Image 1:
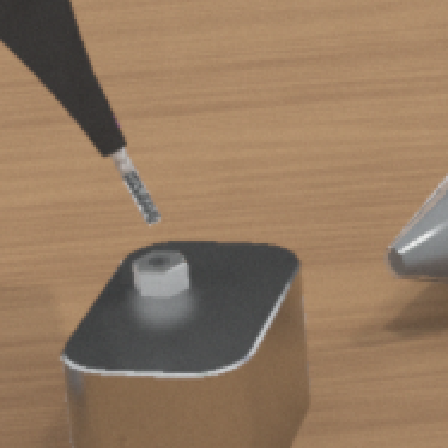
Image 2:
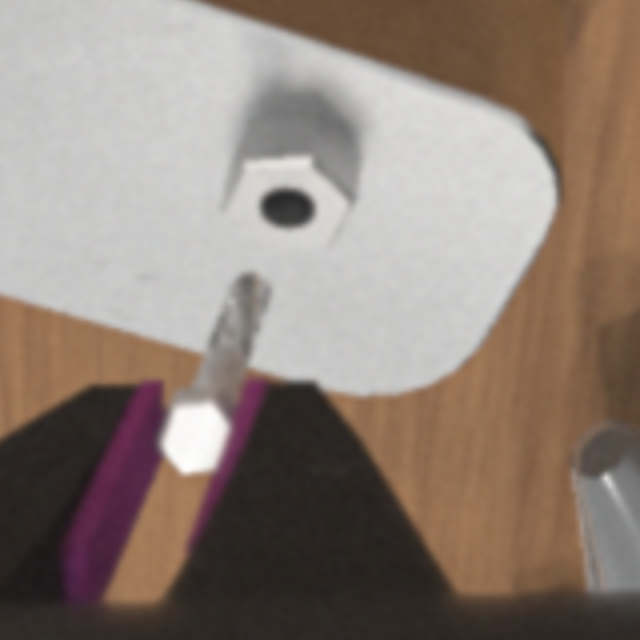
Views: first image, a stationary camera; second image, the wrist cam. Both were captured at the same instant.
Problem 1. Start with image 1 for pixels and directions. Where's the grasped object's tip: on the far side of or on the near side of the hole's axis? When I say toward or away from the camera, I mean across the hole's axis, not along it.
near side
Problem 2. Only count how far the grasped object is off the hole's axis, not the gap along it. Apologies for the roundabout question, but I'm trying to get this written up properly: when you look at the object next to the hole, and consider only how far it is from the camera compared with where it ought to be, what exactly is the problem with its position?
It's too close to the camera
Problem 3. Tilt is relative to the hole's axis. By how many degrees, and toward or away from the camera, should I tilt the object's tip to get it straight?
2 degrees, toward the camera.
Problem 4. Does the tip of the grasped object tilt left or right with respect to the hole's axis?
right
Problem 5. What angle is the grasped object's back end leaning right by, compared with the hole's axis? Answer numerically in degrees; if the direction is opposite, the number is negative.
-21
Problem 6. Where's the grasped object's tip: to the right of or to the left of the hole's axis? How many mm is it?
left, 0.3 mm
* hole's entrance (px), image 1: (159, 261)
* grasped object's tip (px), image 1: (154, 220)
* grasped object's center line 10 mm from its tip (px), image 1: (129, 175)
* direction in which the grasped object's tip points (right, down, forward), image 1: [0.38, 0.80, 0.47]
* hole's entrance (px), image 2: (287, 208)
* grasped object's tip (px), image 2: (251, 290)
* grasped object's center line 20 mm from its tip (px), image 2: (199, 432)
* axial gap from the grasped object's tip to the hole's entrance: 8.8 mm
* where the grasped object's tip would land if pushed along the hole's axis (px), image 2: (267, 203)
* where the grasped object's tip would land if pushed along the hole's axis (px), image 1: (158, 264)
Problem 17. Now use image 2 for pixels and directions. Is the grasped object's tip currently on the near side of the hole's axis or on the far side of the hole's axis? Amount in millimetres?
near side, 0.1 mm
